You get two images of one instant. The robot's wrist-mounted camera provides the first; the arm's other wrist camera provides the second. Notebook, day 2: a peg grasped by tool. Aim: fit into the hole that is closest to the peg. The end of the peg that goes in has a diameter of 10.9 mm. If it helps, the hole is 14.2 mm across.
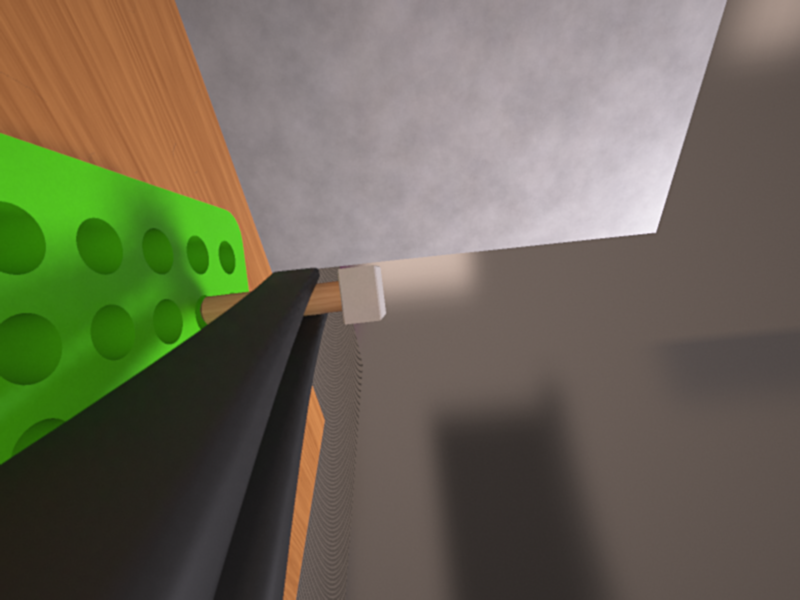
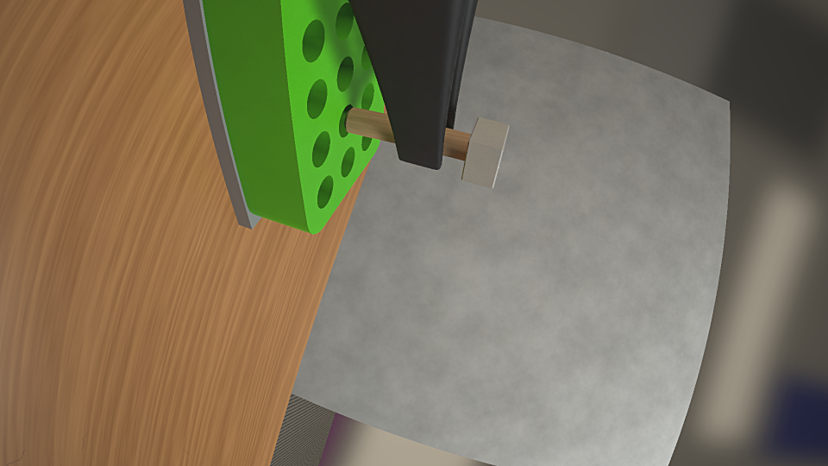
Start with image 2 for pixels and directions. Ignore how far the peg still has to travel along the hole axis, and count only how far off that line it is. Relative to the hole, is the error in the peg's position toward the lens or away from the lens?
Away from the lens
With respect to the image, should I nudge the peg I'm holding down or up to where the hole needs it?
down
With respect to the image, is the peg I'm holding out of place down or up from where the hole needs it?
up
